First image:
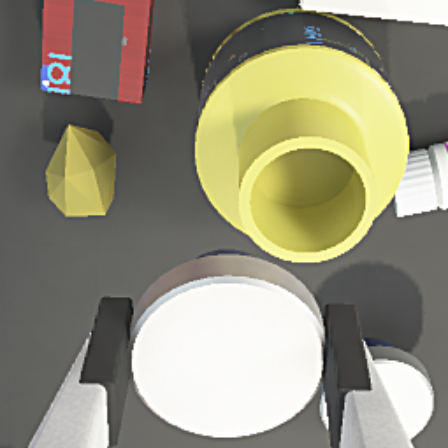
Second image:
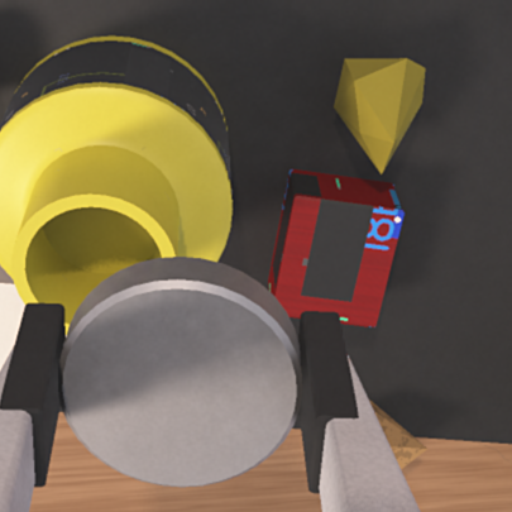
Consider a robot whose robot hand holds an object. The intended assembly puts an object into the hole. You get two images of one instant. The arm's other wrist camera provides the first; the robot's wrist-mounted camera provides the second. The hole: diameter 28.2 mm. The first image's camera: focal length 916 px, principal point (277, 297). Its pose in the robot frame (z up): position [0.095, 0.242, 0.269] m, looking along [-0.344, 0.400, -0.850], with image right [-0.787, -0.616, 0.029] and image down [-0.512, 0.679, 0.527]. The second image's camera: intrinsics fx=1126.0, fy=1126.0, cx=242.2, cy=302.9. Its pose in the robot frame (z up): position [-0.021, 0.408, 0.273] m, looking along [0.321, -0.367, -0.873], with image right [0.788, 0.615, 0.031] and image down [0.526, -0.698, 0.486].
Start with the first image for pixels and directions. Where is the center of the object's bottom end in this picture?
(226, 291)
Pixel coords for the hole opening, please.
(308, 202)
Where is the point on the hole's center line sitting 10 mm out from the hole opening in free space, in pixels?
(310, 221)
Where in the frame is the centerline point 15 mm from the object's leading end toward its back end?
(227, 330)
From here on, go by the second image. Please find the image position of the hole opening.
(94, 270)
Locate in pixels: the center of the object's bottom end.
(187, 311)
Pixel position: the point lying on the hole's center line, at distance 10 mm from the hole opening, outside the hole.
(90, 293)
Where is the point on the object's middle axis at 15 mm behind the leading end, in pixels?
(183, 354)
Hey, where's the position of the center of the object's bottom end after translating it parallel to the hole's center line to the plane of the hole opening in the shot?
(189, 238)
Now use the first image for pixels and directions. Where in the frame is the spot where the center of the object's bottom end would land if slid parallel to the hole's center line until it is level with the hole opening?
(228, 228)
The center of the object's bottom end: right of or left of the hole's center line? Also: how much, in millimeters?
19.6 mm left
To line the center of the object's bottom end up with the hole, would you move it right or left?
Right
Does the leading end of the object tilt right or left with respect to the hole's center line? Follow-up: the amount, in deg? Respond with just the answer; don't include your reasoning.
2° left
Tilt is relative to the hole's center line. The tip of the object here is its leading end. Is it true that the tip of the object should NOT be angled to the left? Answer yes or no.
yes
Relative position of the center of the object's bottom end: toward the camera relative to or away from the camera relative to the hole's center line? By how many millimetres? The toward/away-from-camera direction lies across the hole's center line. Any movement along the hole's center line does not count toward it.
6.2 mm away
